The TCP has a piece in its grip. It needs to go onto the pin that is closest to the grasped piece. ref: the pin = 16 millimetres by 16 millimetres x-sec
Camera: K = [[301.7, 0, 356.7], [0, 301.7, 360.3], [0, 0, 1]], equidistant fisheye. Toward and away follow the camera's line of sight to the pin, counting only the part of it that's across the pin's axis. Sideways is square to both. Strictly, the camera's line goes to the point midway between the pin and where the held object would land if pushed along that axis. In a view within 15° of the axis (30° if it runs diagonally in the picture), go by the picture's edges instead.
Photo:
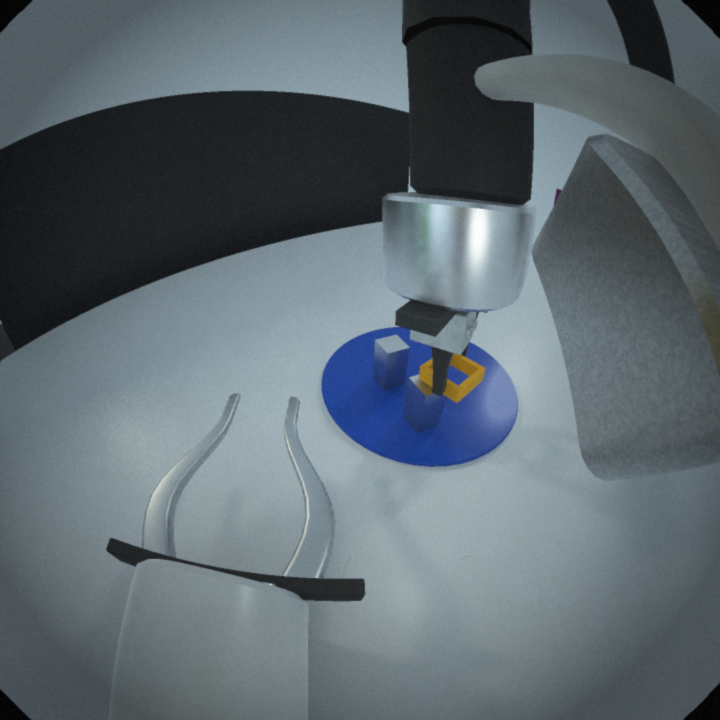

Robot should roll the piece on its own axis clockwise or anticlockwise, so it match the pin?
clockwise
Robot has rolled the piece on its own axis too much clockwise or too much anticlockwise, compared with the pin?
anticlockwise
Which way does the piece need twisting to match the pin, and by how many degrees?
Clockwise, 15°
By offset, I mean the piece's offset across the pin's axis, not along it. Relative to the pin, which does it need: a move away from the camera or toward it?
toward
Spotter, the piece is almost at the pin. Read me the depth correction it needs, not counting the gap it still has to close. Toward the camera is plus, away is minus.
+6.0 mm
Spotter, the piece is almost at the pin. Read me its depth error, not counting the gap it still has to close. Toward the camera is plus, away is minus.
-6.0 mm
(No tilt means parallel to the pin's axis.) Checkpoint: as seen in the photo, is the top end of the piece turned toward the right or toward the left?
left
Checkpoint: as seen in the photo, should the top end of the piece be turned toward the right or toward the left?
right
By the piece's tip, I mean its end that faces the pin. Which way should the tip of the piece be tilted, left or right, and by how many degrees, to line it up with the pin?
Left, 3 degrees
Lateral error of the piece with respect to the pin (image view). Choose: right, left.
Right
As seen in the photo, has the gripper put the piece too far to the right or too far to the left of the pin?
It has put it too far to the right.
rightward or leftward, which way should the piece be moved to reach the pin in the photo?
leftward
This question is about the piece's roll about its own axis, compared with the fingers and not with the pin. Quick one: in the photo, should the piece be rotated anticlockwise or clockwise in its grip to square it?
It should be rotated anticlockwise in its grip.
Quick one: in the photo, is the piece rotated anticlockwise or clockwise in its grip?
It's rotated clockwise in its grip.
